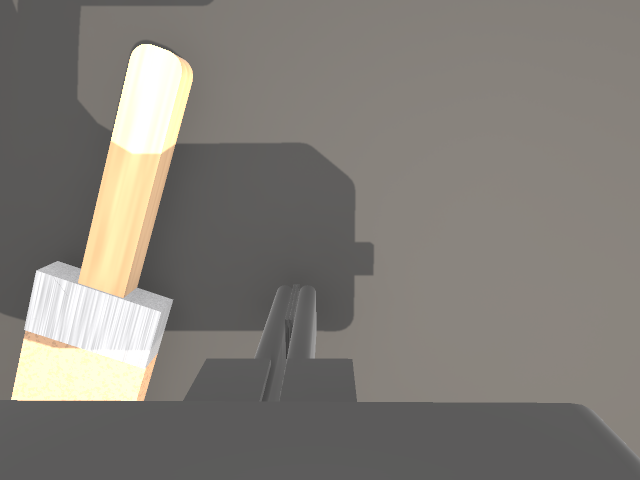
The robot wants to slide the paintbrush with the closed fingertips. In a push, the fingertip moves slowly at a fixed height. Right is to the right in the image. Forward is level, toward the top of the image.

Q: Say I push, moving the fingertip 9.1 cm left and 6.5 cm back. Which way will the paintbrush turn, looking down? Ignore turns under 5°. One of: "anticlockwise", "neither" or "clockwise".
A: clockwise
